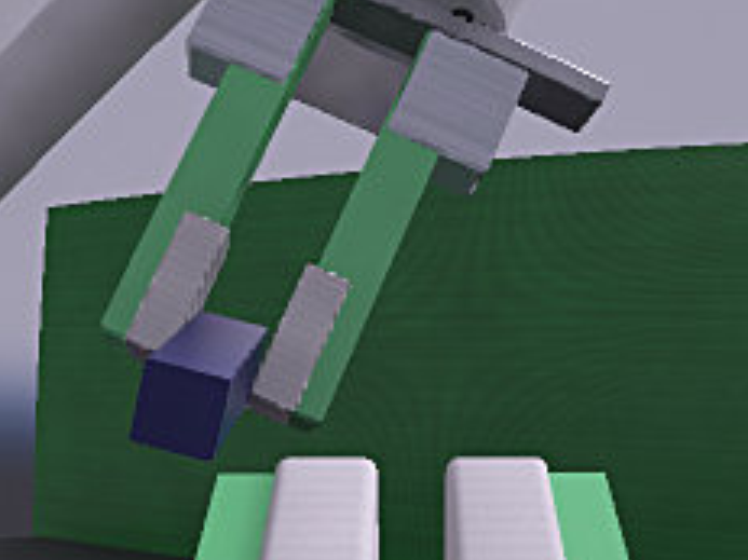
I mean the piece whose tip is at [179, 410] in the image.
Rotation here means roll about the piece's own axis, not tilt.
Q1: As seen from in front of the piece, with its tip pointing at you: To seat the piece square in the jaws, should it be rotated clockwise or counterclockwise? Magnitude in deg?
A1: Clockwise, 9°
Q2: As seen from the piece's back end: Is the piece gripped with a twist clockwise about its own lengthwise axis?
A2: Yes
